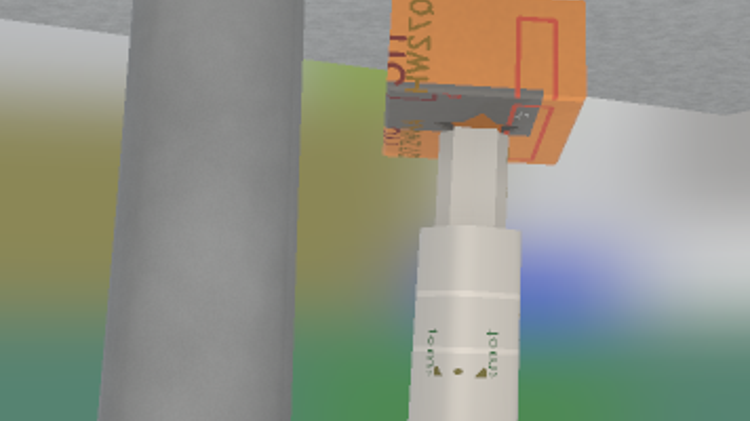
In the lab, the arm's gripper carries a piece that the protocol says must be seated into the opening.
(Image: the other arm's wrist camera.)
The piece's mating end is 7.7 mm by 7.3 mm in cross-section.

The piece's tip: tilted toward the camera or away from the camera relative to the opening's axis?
Toward
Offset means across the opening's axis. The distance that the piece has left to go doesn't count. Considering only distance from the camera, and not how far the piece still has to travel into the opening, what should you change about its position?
Move it farther from the camera
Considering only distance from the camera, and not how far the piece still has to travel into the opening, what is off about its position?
It is too close to the camera
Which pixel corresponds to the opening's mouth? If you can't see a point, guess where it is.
(478, 130)
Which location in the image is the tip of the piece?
(474, 131)
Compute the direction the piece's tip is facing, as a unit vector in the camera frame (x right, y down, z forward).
[0.03, -0.97, 0.26]
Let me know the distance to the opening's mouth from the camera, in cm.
14.3 cm
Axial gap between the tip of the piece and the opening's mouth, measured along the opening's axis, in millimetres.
0.9 mm
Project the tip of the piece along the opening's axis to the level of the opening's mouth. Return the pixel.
(475, 124)
